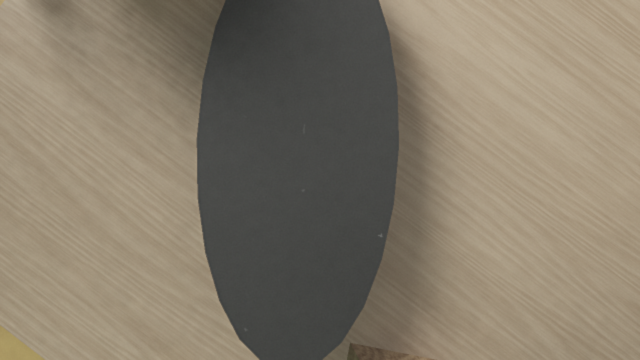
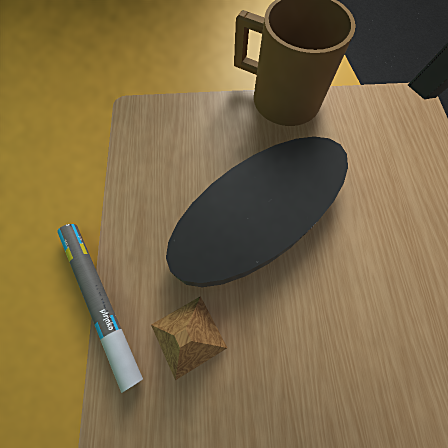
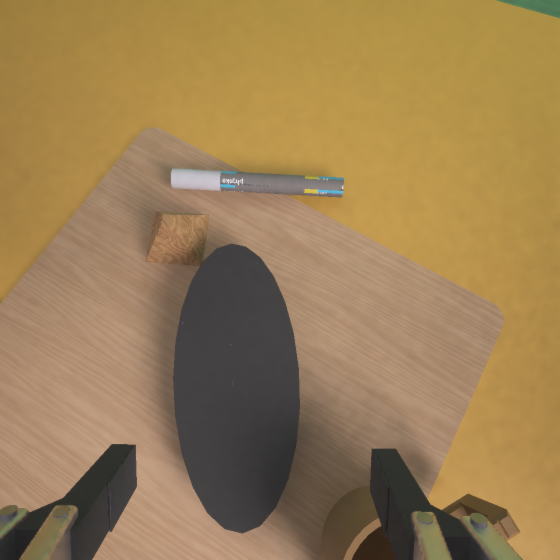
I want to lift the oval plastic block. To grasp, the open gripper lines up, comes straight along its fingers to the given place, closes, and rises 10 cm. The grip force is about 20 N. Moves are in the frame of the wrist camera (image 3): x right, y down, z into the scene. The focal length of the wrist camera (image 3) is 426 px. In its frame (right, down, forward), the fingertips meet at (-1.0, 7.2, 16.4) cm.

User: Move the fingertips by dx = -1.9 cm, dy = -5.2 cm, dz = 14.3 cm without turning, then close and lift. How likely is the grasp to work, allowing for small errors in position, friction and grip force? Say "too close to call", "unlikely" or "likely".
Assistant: likely
